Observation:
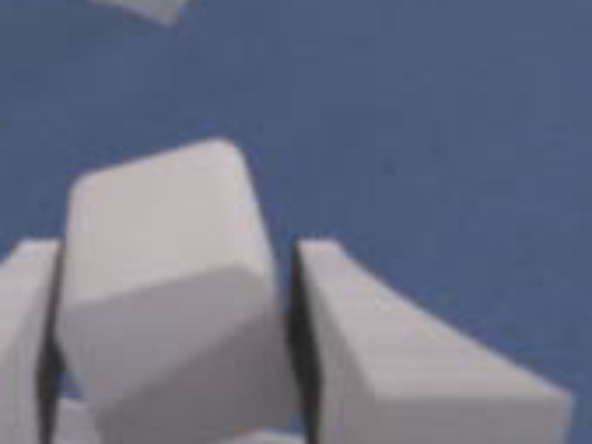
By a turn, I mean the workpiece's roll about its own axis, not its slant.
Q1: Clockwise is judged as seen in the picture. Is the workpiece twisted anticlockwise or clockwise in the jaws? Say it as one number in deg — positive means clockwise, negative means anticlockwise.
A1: -17
